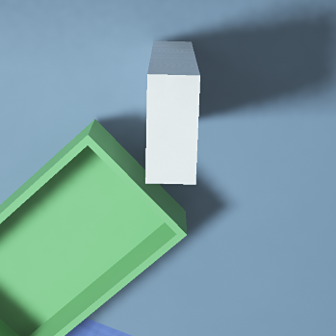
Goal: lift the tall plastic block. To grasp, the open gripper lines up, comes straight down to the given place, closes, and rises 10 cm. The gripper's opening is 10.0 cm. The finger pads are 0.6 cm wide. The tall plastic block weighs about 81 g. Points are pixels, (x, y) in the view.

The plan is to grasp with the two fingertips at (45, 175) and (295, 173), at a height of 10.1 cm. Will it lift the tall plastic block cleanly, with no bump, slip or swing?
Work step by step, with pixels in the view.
Way in: clear.
Between the pads: nothing. They close 0.5 cm short of it.
Answer: No
